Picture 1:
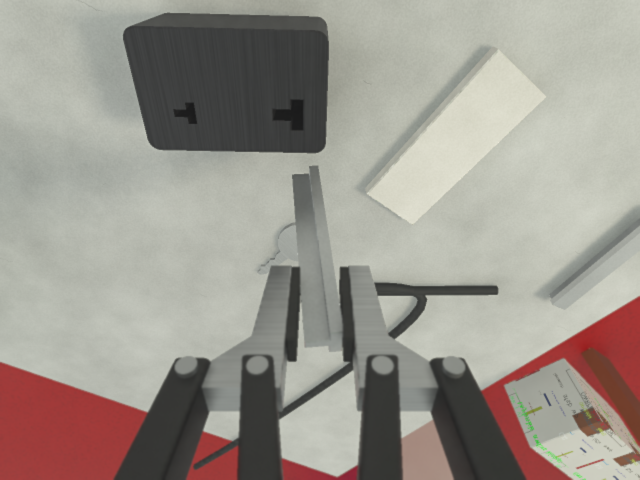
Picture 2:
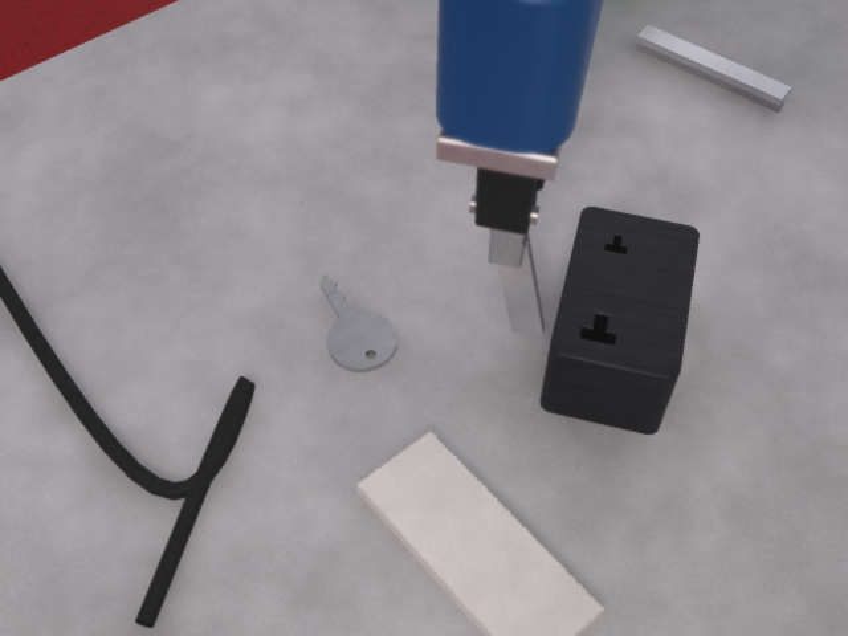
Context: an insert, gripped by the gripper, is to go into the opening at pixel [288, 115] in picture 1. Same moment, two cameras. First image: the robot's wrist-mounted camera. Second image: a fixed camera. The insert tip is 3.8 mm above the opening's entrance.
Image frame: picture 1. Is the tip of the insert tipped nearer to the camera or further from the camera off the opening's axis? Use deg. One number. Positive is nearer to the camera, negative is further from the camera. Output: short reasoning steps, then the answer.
If it were straight, the insert would be seen about 27° from end-on
It's seen about 37° from end-on
Its rear end leans 37 - 27 = 10° further from the camera, so its tip points nearer to the camera
Final answer: +10
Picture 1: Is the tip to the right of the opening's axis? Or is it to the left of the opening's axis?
right
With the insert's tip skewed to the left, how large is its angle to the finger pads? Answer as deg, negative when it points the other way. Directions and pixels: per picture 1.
+5
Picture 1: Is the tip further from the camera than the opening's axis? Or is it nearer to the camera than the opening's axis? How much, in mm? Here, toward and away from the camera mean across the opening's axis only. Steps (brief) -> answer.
Picture 1: tip at [305, 176], opening at [288, 115]
Picture 2: tip at [530, 321], opening at [599, 327]
Let g be the gap along the axis, d the offset away from picture 1's camera, and s the offset to the right in picture 1
s ≈ 9.0 mm
In picture 1 it looks 20.6 mm out along the axis: 0.32 g + 0.94 d - 0.09 s = 20.6
In picture 2 it looks -3.3 mm out along the axis: 0.61 g + 0.07 d - 0.79 s = -3.3
Solving: g = 3.8 mm, d = 21.5 mm
Final answer: further, 21.5 mm
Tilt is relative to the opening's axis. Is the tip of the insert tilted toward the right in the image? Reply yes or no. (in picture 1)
no
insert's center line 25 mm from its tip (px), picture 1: [310, 220]
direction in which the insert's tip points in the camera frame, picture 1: [-0.09, -0.72, 0.69]
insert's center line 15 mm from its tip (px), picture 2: [525, 295]
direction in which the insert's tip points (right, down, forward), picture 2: [0.18, 0.54, 0.82]
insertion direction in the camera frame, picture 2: [-0.01, 0.59, 0.80]
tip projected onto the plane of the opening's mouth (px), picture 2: [529, 327]
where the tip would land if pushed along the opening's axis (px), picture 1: [305, 172]
